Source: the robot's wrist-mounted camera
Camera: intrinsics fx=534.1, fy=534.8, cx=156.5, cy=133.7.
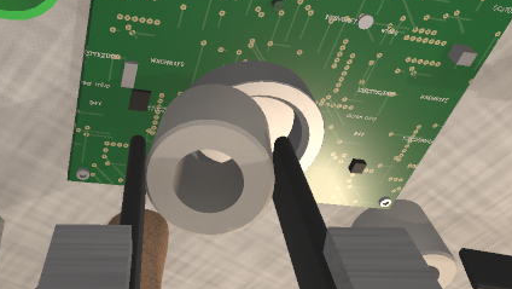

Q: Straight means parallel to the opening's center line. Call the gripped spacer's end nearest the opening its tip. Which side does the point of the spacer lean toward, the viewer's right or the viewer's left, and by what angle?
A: The viewer's right, 7.9°
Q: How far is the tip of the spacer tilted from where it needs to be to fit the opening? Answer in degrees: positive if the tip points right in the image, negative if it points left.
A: +7.9°
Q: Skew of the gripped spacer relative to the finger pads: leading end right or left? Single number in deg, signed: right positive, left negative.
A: 7.5
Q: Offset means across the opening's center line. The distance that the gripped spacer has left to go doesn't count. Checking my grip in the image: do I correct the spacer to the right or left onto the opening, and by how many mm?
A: Right, 10.6 mm
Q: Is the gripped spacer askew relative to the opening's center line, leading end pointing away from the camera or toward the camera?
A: away
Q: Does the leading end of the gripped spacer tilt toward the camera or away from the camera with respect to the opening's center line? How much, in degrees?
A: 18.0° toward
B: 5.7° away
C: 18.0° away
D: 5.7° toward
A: C
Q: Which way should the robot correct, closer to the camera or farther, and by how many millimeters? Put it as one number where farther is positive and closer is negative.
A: +17.1 mm
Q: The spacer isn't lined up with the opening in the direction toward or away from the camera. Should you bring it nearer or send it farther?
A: Farther
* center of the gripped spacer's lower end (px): (213, 136)
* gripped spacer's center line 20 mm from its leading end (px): (209, 164)
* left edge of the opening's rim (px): (198, 161)
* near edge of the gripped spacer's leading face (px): (199, 85)
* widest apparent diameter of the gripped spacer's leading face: 110 px
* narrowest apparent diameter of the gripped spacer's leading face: 100 px
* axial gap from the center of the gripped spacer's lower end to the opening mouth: 10.1 mm
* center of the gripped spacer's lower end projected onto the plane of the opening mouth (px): (208, 117)
